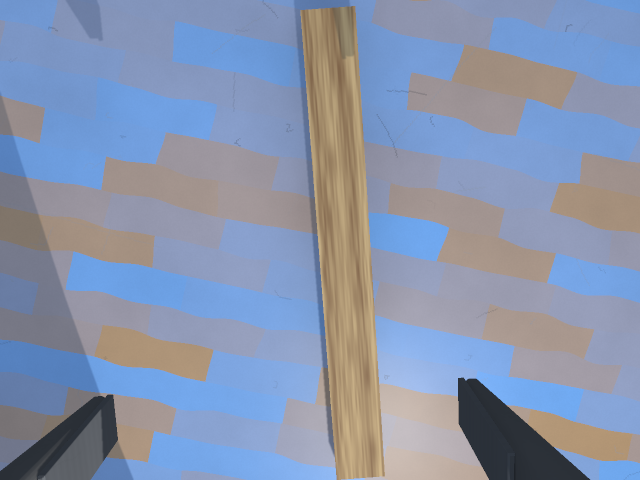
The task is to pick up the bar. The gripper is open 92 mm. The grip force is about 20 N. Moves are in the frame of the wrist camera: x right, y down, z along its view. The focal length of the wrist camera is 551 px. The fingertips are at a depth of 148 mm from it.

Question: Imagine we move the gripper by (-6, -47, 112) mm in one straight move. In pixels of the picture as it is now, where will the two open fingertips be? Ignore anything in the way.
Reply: (191, 240) and (386, 231)

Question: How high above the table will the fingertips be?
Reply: 47 mm

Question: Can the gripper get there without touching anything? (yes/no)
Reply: yes
